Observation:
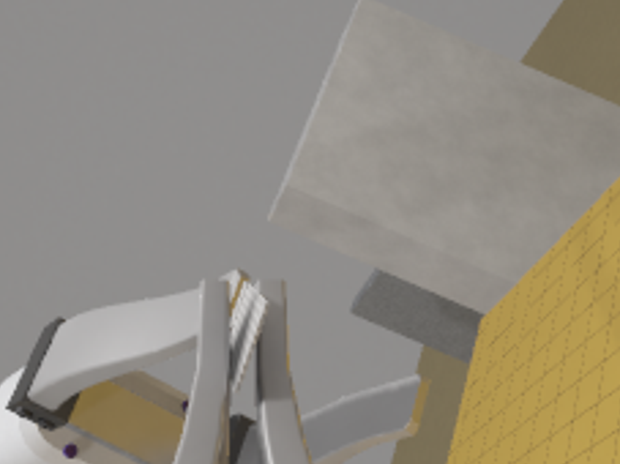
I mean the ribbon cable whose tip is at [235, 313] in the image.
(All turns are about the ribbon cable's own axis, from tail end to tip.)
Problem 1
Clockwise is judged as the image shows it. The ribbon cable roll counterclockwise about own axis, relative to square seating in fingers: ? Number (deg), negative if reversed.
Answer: -20
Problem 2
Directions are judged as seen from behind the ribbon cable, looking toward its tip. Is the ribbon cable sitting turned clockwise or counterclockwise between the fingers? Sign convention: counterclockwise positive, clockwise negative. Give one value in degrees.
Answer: -20
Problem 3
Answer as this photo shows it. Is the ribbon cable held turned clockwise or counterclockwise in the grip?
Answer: clockwise
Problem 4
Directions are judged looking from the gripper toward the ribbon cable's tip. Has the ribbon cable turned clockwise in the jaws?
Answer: yes
